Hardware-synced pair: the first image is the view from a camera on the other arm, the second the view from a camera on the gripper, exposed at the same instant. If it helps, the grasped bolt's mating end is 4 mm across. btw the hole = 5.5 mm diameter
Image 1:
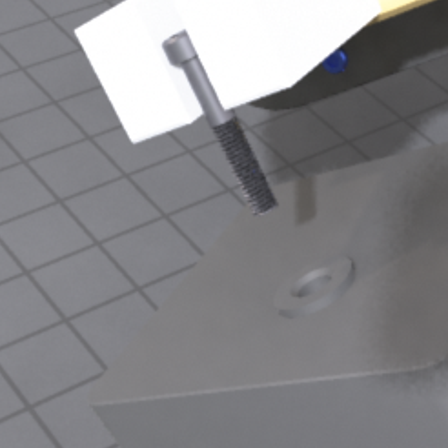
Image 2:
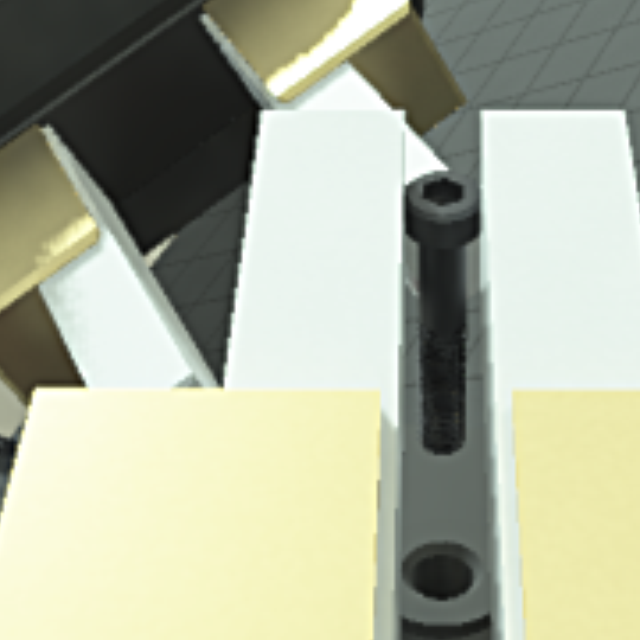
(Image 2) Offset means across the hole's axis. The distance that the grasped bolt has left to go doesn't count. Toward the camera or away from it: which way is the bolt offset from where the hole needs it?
Away
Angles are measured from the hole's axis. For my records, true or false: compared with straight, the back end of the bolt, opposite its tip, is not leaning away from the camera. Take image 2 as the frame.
True
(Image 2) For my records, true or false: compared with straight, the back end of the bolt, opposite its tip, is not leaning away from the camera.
True
